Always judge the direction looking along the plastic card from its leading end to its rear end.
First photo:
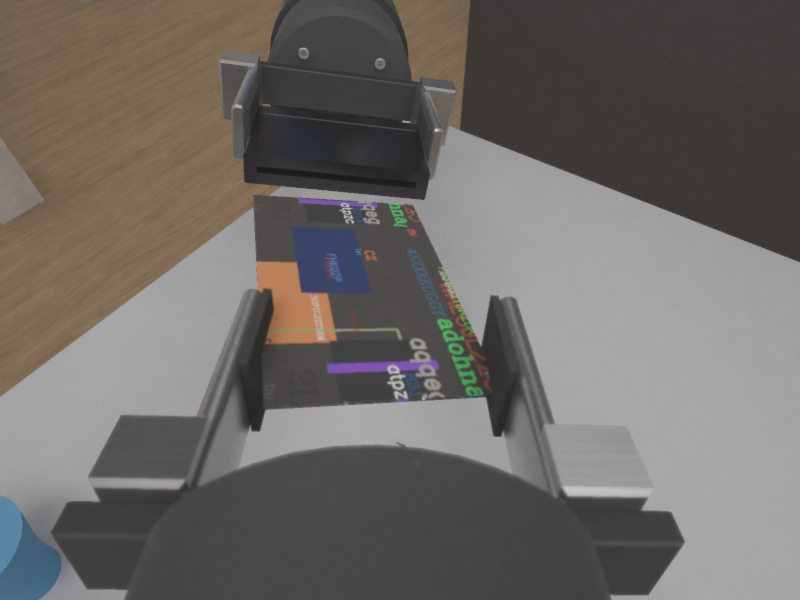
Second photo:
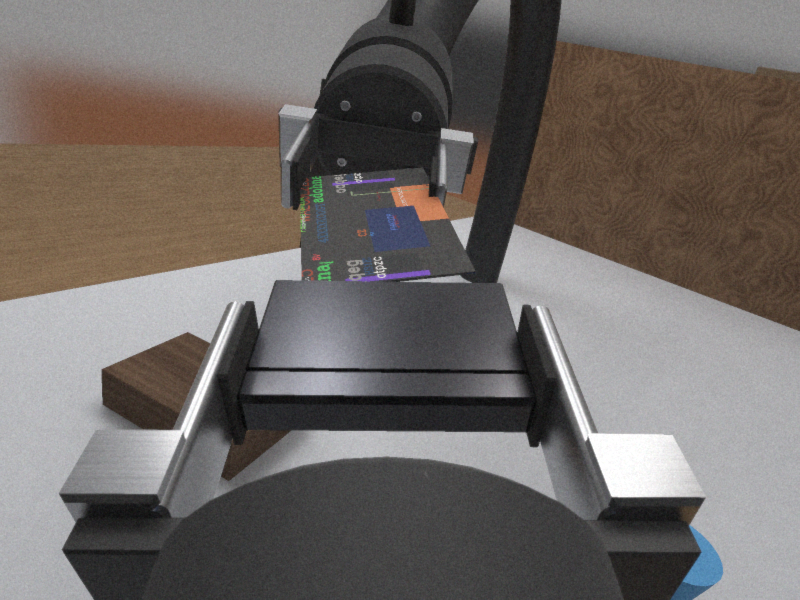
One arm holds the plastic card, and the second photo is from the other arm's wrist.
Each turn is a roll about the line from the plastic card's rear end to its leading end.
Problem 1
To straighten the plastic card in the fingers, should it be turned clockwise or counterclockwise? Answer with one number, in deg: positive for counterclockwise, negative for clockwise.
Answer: -9

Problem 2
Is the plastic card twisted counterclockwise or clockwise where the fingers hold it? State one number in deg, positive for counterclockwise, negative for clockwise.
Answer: 9
